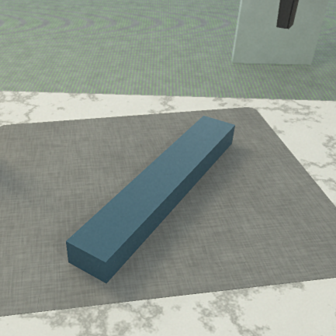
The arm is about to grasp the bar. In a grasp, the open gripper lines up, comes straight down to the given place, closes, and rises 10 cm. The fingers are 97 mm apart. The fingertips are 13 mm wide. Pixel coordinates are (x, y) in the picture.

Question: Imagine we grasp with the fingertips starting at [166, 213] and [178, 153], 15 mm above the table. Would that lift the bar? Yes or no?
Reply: No
